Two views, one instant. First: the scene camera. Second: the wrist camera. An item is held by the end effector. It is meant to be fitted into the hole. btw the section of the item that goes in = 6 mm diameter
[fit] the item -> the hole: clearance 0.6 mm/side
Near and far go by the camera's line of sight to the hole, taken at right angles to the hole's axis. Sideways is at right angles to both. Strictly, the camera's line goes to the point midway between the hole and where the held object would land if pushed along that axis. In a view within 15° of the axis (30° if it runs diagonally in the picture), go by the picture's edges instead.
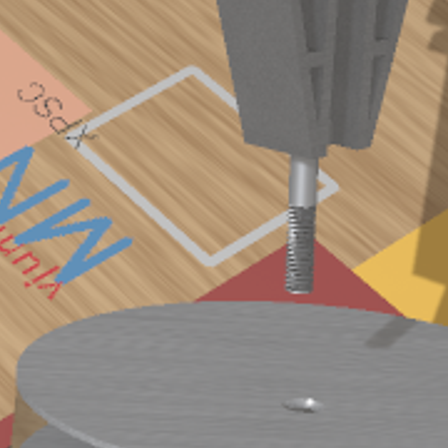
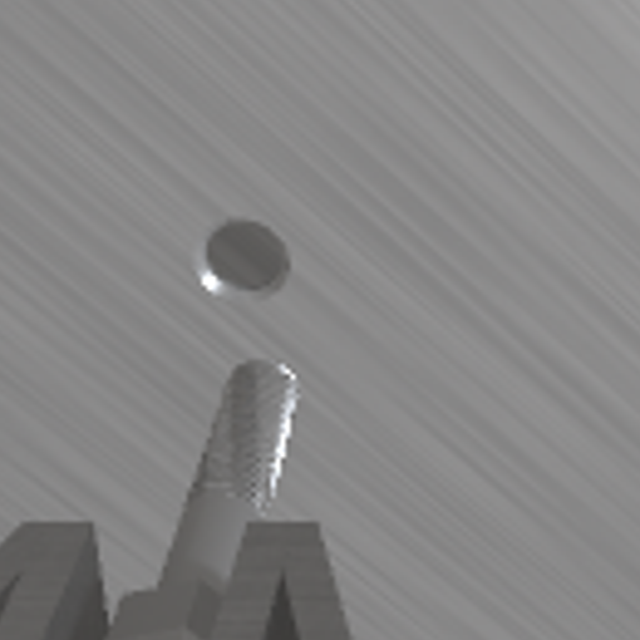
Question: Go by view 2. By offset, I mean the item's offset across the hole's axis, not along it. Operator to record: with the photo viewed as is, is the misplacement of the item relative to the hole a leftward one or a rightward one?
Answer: Rightward
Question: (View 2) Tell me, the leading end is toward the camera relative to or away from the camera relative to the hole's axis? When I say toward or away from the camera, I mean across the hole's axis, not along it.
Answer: toward
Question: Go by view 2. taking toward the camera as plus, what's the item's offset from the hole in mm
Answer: +5.2 mm
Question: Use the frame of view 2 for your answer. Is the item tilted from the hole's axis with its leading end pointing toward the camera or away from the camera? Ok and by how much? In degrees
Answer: 0°
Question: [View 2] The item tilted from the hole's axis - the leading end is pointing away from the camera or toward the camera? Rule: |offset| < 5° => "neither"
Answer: neither
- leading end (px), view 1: [298, 290]
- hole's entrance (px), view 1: [303, 405]
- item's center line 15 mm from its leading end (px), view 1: [301, 217]
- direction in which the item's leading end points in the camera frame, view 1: [-0.04, 1.00, 0.03]
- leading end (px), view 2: [264, 388]
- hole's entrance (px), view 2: [241, 261]
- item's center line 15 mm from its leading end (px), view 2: [228, 501]
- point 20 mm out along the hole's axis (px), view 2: [197, 378]
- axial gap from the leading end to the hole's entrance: 26.0 mm
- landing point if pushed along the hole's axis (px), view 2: [312, 233]
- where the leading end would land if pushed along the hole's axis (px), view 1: [293, 416]
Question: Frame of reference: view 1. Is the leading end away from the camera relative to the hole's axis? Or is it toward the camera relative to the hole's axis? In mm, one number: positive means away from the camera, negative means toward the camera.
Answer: -7.2
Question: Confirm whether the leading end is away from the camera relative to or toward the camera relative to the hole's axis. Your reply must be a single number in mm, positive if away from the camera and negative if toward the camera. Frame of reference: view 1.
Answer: -7.2
